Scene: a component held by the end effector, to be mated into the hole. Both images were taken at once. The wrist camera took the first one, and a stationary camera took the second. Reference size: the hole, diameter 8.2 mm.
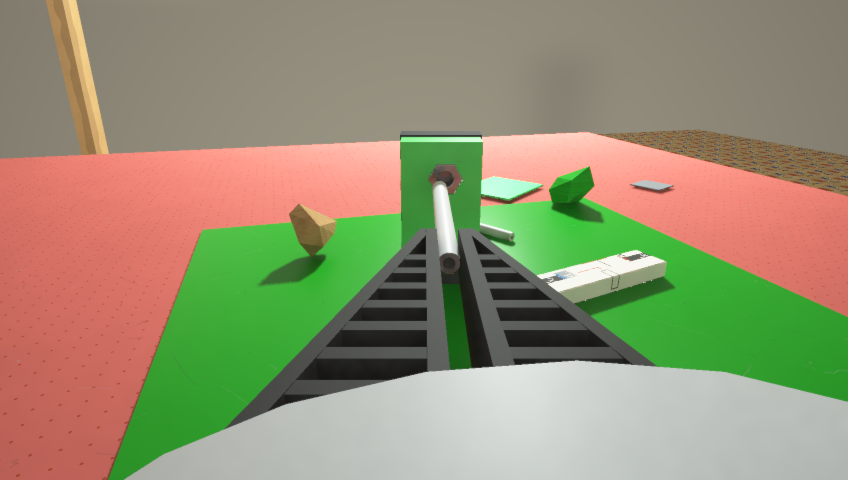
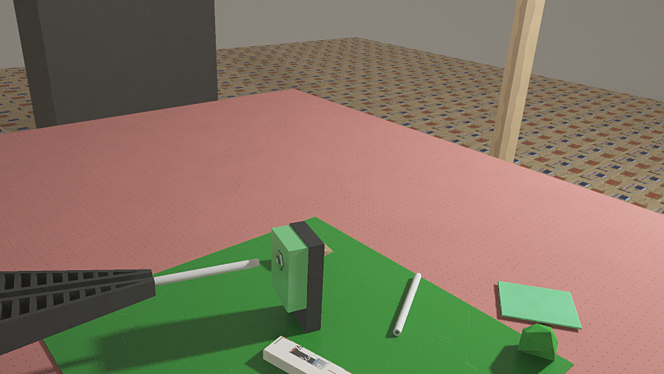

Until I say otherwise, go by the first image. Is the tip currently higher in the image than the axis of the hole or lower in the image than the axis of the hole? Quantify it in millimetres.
Lower, 0.2 mm
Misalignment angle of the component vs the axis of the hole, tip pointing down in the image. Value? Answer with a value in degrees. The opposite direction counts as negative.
1
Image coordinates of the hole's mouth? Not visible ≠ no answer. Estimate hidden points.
[445, 179]
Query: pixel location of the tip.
[439, 188]
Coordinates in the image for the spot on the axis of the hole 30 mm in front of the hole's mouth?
[447, 195]
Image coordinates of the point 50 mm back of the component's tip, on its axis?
[443, 217]
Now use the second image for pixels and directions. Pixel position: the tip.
[258, 262]
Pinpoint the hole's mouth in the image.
[278, 260]
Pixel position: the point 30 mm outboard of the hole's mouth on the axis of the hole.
[243, 267]
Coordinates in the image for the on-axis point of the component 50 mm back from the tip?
[198, 273]
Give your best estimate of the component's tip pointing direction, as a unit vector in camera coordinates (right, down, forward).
[0.90, -0.12, 0.42]
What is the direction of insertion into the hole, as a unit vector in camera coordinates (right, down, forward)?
[0.90, -0.13, 0.41]
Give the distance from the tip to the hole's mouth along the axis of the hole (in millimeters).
16.6 mm
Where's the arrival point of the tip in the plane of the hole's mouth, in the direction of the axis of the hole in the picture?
[277, 258]
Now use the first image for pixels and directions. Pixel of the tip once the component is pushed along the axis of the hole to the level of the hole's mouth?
[438, 180]
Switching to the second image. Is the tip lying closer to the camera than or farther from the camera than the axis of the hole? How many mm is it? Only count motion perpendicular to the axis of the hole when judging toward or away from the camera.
Farther, 2.9 mm
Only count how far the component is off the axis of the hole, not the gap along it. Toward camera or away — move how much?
2.9 mm toward the camera.
